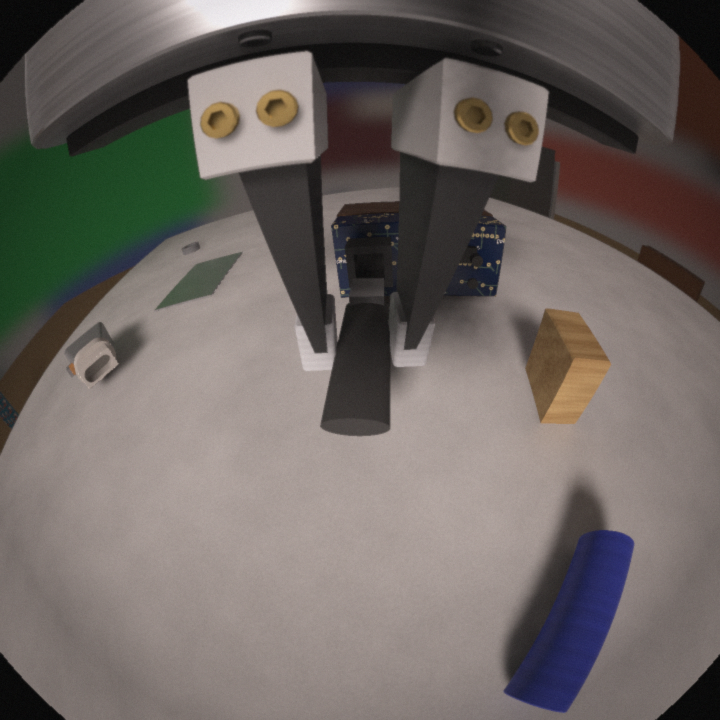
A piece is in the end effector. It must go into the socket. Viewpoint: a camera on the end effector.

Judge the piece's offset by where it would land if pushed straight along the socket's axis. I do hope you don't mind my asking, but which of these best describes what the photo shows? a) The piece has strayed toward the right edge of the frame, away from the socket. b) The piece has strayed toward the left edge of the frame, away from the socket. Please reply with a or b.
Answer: a
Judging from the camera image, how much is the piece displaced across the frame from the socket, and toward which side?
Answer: 0.8 mm toward the right
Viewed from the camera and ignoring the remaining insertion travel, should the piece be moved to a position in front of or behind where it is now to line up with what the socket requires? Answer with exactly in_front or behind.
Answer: in_front
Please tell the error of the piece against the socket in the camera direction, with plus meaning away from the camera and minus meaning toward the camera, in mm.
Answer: +4.2 mm
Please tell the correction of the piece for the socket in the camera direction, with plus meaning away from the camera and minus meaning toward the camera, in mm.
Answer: -4.2 mm
